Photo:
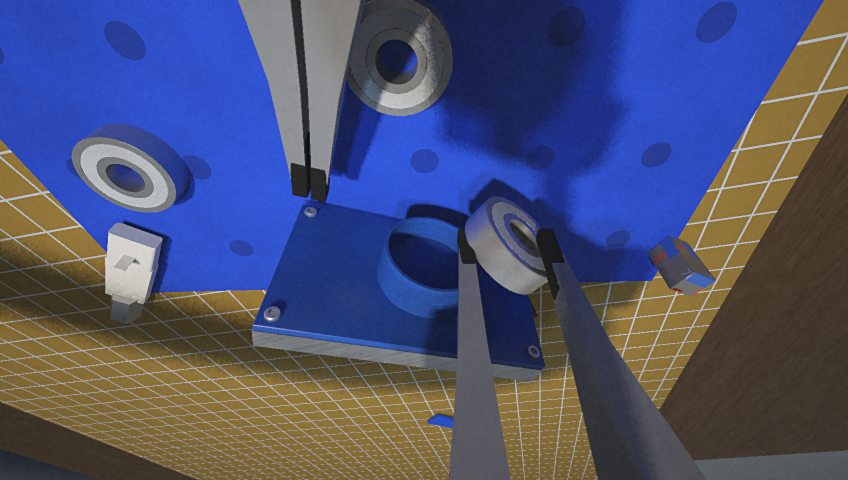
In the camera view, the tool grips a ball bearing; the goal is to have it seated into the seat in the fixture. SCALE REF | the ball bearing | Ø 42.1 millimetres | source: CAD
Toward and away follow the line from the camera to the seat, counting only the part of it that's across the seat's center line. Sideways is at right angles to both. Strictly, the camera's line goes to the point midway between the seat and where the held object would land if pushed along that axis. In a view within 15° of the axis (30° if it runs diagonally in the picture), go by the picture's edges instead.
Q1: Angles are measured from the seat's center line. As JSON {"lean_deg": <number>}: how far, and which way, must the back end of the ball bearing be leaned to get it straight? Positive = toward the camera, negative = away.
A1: {"lean_deg": 8}
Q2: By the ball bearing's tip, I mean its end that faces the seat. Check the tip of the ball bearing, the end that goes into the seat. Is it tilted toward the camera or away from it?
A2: Toward the camera
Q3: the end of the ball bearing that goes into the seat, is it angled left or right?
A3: left
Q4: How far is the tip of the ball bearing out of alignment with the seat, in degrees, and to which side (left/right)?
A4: 18 degrees, left
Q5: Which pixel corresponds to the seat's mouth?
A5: (435,250)
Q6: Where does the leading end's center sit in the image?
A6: (502,252)
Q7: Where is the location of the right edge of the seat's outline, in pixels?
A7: (478,272)
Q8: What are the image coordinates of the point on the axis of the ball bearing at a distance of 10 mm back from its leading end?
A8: (518,238)
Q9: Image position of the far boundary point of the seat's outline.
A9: (451,225)
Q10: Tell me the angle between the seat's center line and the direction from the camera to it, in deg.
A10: 47°
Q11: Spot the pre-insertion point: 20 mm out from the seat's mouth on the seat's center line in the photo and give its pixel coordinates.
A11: (449,218)
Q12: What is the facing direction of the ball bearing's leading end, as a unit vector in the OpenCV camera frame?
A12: [-0.59, 0.59, 0.55]
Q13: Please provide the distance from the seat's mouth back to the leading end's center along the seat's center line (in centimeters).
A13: 1.13 cm
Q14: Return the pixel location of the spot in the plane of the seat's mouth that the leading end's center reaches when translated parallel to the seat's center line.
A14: (492,268)
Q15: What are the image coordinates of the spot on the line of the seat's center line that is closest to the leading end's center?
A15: (442,233)
